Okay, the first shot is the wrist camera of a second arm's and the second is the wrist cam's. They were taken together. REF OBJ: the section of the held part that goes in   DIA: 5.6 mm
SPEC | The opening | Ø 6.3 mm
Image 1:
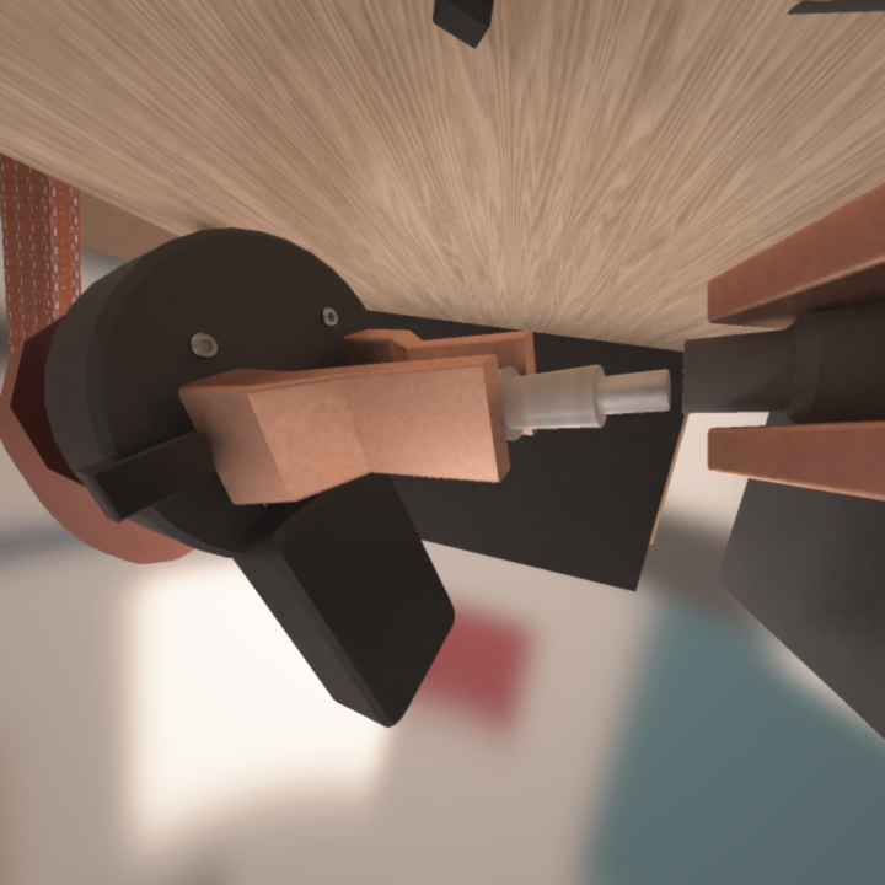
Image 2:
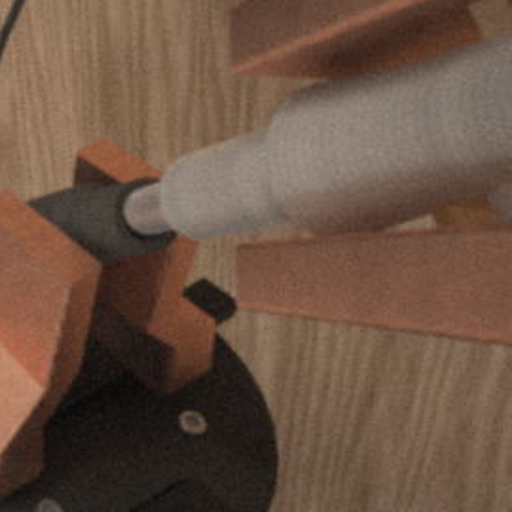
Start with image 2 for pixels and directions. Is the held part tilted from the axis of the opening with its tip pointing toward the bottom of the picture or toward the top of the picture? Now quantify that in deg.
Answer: down, 3 degrees

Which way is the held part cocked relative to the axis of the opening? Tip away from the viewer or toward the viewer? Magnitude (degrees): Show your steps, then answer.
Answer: If it were straight, the held part would be seen about 40° from end-on
It's seen about 36° from end-on
Its rear end leans 40 - 36 = 4° toward the viewer, so its tip points away from the viewer
Final answer: away, 4 degrees

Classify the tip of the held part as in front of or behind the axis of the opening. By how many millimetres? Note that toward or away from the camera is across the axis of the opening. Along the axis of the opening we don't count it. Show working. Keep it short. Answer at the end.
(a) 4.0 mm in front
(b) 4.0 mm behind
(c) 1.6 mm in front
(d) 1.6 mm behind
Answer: Image 2: tip at [144, 211], opening at [148, 215]
Image 1: tip at [669, 389], opening at [683, 377]
Let g be the gap along the axis, d the offset away from image 2's camera, and s the offset downward in image 2
s ≈ -0.5 mm
In image 2 it looks -0.3 mm out along the axis: 0.64 g + 0.77 d = -0.3
In image 1 it looks 1.5 mm out along the axis: 1.0 g - 0.01 s = 1.5
Solving: g = 1.5 mm, d = -1.6 mm
Final answer: c

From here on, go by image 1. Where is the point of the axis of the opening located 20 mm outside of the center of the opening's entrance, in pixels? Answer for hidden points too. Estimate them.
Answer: [532, 386]

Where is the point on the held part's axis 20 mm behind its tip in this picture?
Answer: [528, 402]

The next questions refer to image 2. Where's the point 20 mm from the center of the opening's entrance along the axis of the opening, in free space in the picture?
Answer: [317, 183]

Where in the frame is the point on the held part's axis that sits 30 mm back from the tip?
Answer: [449, 130]

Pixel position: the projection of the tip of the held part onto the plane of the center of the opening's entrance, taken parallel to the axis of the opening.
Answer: [135, 213]

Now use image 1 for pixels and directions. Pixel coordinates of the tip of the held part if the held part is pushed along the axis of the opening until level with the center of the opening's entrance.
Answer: [682, 389]

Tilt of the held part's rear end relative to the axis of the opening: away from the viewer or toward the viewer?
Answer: away
